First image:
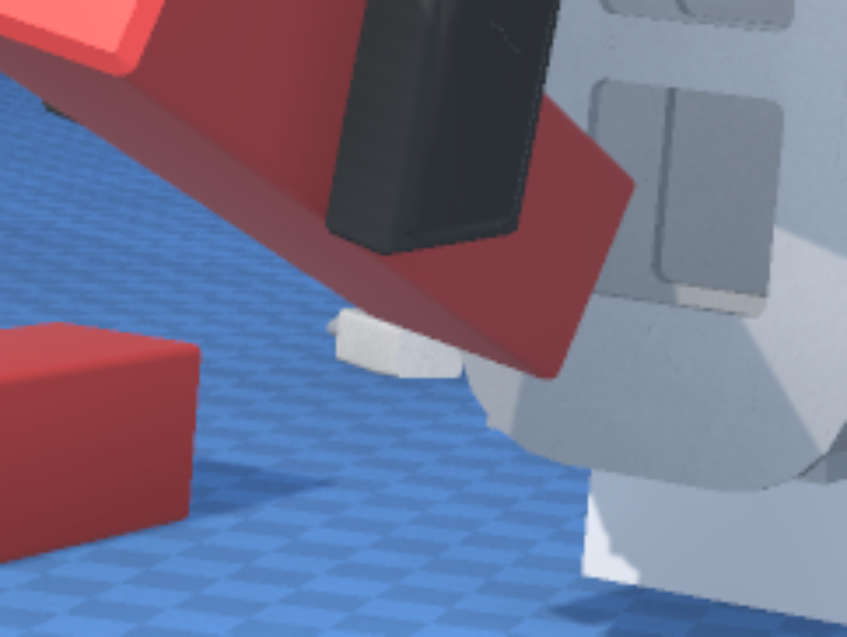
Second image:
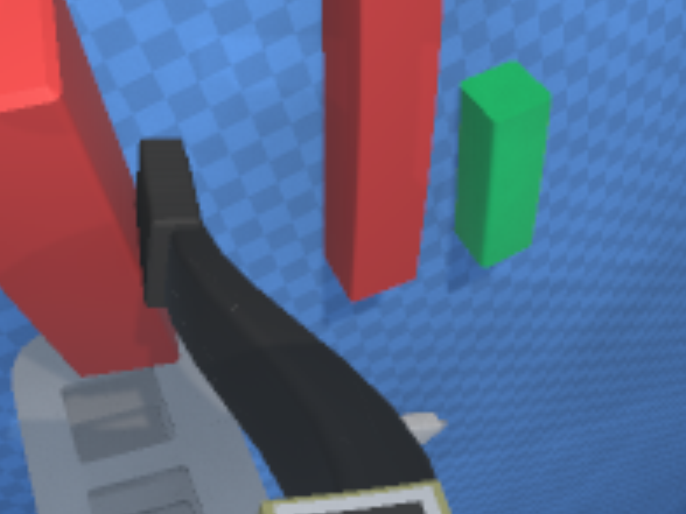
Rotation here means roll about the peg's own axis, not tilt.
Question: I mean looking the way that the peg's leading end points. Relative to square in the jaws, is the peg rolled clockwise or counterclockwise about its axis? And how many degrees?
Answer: 4 degrees counterclockwise
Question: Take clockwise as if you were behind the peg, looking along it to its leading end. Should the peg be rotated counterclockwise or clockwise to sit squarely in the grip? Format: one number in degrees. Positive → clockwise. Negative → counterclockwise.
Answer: 4
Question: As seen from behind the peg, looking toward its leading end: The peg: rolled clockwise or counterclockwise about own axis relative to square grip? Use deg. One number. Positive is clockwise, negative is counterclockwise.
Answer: -4
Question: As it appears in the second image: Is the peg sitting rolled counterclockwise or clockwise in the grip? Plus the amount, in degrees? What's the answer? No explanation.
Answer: 4 degrees counterclockwise
